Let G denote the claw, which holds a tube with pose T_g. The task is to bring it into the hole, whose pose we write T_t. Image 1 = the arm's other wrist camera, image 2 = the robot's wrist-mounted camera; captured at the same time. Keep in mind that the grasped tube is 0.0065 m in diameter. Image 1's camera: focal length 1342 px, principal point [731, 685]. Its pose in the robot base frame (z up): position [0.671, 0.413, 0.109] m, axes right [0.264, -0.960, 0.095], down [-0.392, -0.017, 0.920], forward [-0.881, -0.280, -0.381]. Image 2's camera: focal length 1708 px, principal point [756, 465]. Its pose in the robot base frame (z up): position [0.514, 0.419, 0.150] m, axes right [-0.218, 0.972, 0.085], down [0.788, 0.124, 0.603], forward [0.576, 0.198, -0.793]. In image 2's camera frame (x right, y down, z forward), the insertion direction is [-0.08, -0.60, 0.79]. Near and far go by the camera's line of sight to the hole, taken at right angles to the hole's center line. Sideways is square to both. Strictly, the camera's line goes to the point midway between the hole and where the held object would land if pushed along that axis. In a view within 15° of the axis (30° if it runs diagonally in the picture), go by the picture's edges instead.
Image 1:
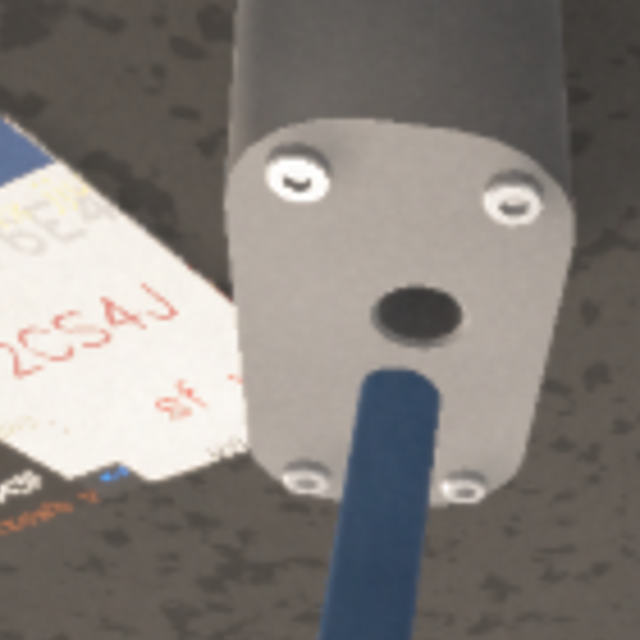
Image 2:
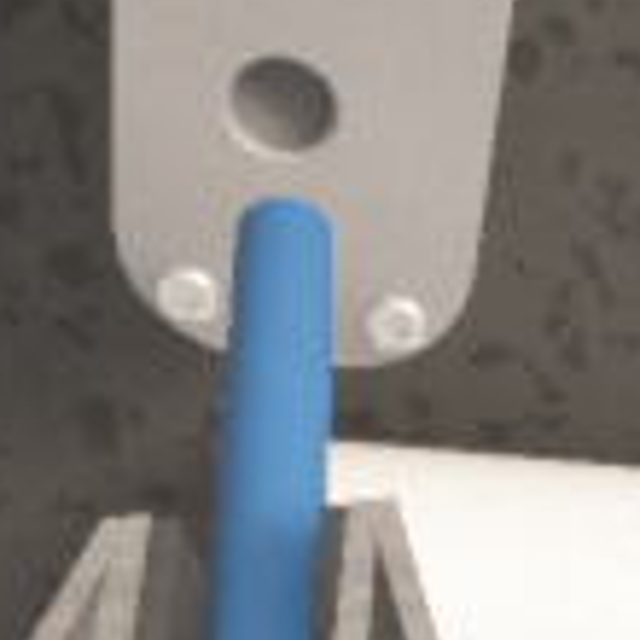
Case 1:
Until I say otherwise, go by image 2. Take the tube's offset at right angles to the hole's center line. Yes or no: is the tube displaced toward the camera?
No
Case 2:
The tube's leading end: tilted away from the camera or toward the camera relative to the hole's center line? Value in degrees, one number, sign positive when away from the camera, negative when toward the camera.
-6.8
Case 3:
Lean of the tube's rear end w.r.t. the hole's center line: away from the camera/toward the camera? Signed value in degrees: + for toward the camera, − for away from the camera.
-6.8
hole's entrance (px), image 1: [420, 318]
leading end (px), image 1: [400, 396]
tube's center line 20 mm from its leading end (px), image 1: [371, 595]
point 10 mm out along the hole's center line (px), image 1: [421, 414]
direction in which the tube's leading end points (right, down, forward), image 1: [-0.02, -0.85, 0.53]
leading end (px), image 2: [284, 234]
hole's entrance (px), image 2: [281, 109]
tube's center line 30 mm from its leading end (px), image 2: [270, 562]
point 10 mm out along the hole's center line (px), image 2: [261, 173]
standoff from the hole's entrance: 11.0 mm
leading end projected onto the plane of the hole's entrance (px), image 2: [304, 161]
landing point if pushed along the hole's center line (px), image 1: [400, 287]
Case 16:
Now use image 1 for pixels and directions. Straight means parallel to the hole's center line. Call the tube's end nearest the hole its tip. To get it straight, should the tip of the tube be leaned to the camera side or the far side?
Lean it 8.4° to the camera side.
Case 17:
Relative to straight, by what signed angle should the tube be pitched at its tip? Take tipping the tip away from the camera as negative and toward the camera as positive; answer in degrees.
+8.4°
